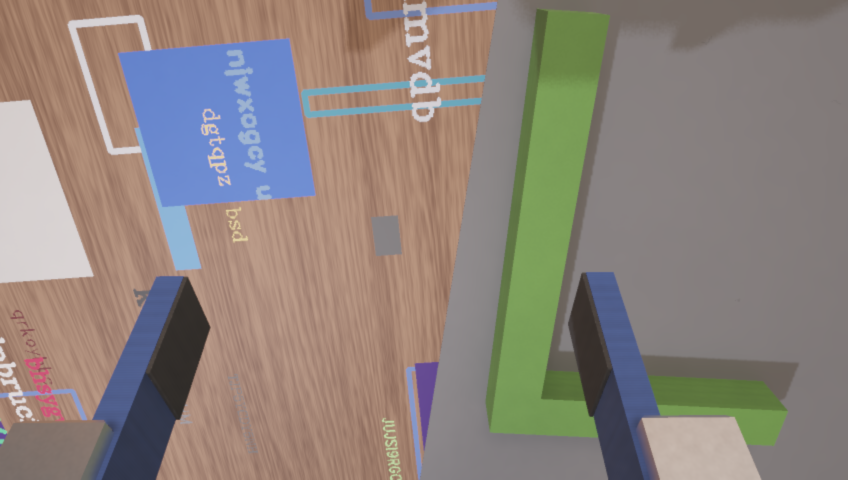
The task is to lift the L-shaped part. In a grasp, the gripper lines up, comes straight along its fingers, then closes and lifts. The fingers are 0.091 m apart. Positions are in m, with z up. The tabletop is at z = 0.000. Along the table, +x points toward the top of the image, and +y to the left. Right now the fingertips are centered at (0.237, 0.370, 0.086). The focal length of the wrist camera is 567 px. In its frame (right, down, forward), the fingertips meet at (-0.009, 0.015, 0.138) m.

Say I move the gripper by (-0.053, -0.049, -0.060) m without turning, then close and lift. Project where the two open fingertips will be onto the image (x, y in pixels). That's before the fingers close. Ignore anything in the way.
(408, 343) and (649, 340)

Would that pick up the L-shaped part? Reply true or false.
false
